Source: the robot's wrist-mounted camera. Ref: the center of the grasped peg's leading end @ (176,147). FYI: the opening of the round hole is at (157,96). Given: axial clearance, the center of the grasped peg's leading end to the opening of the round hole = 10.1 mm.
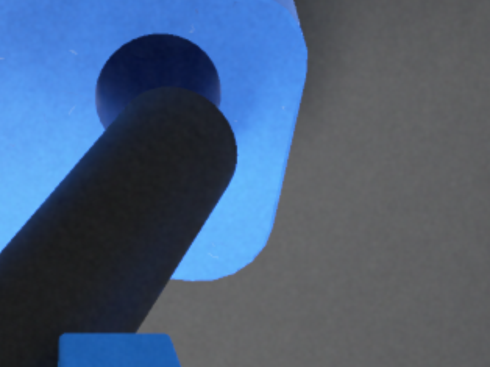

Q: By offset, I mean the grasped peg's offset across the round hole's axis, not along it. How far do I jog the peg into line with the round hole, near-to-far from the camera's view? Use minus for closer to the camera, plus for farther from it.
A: -2 mm
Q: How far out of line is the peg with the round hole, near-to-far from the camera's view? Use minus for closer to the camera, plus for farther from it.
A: +2 mm
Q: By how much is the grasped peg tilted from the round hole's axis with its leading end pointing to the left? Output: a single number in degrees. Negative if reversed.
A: -19
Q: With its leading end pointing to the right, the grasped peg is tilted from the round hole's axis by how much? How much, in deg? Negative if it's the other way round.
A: +19
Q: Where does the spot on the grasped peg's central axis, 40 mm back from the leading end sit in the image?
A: (54,313)
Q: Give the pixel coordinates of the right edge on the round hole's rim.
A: (221,92)
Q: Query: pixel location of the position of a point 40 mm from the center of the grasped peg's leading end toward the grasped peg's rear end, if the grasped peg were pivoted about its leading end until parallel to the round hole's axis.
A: (183,324)
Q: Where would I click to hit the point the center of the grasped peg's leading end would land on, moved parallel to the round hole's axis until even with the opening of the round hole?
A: (175,113)
